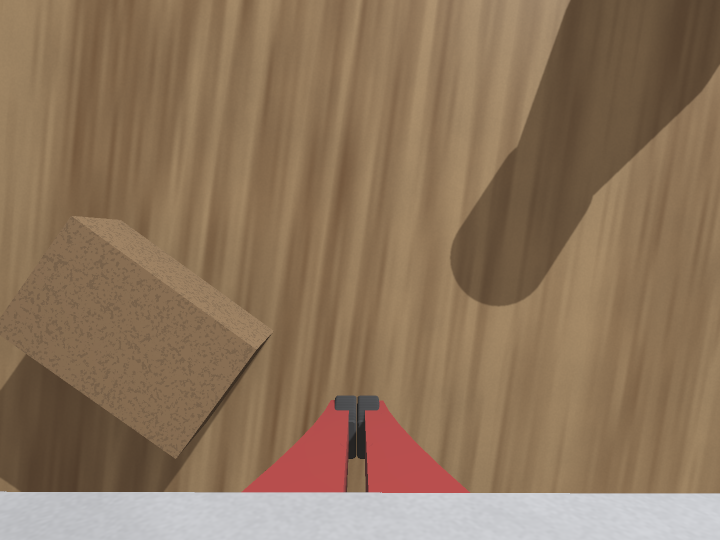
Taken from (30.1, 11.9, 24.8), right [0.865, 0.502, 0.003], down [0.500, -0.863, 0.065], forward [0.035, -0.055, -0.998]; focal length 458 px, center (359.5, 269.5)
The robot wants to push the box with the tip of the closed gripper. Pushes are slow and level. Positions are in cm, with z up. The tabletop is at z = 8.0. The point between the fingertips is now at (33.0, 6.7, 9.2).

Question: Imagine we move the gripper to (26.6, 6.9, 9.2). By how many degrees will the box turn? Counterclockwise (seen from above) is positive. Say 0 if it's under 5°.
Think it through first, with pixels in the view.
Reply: The push goes from (356, 412) to (197, 316).
In the view, it goes mostly left.
The center of mass is at (146, 330).
The push's line passes above the center of mass.
Pushing left, above the center of mass, turns it counterclockwise.
Answer: 20

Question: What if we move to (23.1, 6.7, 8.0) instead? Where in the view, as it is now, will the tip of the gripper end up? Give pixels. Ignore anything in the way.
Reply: (122, 265)
